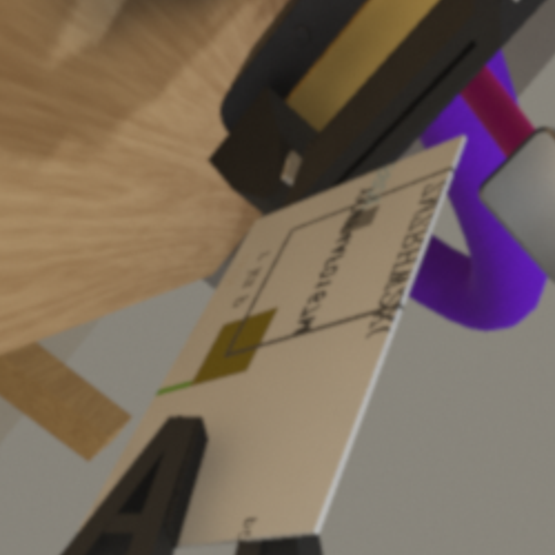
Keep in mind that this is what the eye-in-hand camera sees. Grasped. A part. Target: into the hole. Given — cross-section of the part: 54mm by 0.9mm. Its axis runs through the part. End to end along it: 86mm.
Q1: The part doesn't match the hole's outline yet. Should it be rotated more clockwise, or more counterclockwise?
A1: It should be rotated more counterclockwise.
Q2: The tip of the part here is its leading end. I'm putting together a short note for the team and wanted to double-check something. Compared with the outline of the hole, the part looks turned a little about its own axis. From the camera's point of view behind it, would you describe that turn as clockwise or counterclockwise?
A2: Clockwise
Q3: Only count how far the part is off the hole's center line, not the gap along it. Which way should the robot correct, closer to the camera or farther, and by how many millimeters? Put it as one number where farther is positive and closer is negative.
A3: -6.9 mm
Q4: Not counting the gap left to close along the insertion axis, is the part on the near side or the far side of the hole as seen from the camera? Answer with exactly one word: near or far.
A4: far
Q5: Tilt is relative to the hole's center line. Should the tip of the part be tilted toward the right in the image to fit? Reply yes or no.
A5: no
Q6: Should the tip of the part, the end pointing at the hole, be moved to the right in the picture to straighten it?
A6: No
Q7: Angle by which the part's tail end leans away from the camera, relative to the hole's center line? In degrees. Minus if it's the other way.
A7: 12
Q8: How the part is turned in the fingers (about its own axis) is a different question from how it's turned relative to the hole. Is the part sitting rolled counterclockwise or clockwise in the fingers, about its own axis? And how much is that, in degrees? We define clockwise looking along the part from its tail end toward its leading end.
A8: 32° counterclockwise
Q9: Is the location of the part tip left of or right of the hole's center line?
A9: left
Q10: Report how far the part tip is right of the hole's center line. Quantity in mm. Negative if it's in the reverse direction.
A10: -3.0
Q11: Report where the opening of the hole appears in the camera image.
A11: [378, 141]
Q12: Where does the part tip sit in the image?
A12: [352, 182]
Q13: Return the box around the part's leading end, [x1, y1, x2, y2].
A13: [260, 136, 460, 221]
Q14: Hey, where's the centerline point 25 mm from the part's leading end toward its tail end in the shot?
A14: [312, 264]
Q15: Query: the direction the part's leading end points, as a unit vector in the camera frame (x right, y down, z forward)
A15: [0.24, -0.78, 0.58]
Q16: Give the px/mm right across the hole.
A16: 5.0
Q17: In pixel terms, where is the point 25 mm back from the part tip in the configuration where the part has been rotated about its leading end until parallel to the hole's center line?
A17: [333, 247]
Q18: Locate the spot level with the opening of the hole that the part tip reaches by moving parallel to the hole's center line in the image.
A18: [356, 167]
